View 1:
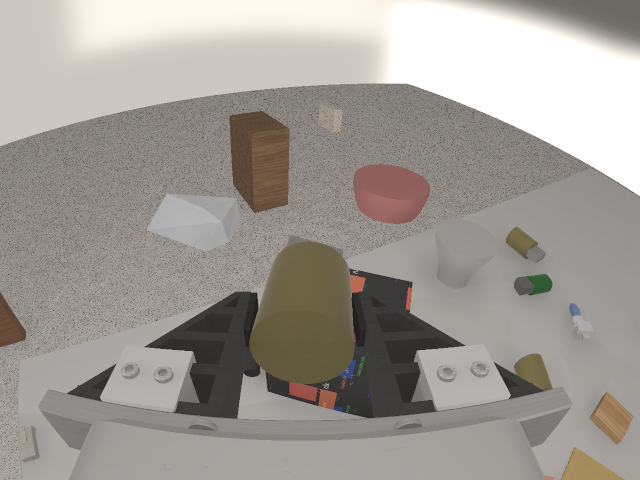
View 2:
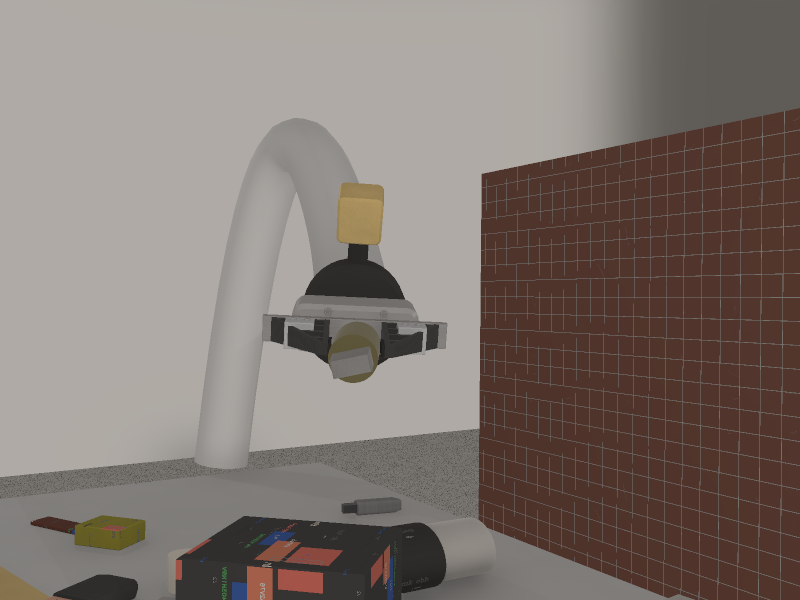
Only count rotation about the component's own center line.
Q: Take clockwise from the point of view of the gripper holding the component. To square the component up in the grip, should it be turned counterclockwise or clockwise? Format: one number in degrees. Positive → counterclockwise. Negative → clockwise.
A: 15.4
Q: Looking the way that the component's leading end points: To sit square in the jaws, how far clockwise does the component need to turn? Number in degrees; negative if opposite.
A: -15.4
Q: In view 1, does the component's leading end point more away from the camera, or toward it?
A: away
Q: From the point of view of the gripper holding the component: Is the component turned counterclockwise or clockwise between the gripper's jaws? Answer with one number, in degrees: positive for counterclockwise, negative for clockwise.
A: -15.4
